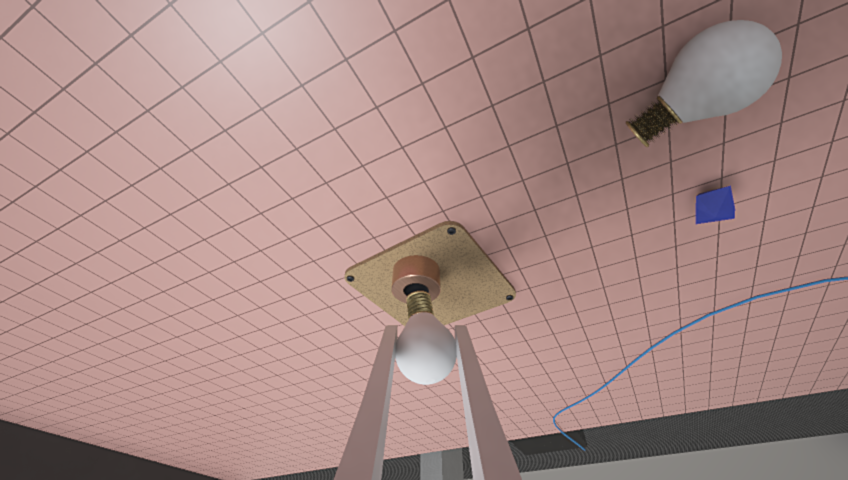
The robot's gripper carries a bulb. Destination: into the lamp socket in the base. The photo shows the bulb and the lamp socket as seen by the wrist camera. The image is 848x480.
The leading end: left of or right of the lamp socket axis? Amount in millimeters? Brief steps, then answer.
Leading end at (418, 298), lamp socket at (416, 290)
Gap along the axis ≈ 9.0 mm
Pushed straight in, it lands at (418, 285)
Its miss has a component of 2.7 px right
Scale that way ≈ 1.75 px/mm
Offset = 2.7 / 1.75 = 1.5 mm
Answer: Right, 1.5 mm

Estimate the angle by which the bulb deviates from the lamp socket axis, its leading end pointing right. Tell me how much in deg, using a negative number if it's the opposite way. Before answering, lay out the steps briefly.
Leading end at (418, 298)
30 mm back along its center line: (425, 347)
If it were straight, that would be at (417, 348)
The difference has a component of 7.6 px right
At about 2.02 px/mm, that's 7.6 / 2.02 = 3.8 mm
Its rear end leans asin(3.8 / 30) = 7° that way, so its leading end points left
Answer: -7

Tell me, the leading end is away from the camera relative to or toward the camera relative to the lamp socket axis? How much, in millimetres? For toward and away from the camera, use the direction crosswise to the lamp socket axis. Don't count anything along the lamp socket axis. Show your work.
Leading end at (418, 298), lamp socket at (416, 290)
Gap along the axis ≈ 9.0 mm
Pushed straight in, it lands at (418, 285)
Its miss has a component of 5.8 px toward the camera
Scale that way ≈ 1.07 px/mm
Offset = 5.8 / 1.07 = 5.4 mm
Answer: Toward, 5.4 mm

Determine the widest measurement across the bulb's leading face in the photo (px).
24 px

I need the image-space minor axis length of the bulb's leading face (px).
14 px

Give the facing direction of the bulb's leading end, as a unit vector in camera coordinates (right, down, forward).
[-0.13, -0.71, 0.69]
